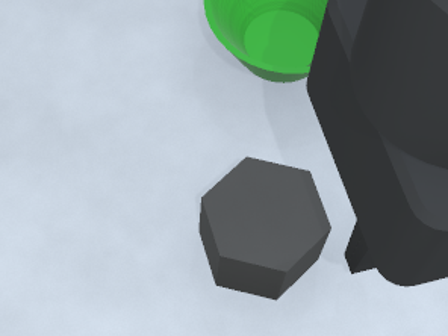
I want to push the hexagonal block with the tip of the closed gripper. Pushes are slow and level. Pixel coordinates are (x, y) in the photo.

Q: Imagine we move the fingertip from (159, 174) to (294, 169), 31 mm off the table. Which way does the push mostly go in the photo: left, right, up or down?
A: right

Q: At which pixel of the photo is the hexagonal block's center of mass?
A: (261, 229)

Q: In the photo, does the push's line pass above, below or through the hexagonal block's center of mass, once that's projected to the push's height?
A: Above it

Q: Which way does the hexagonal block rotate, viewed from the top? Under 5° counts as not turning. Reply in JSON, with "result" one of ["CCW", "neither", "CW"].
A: {"result": "CW"}
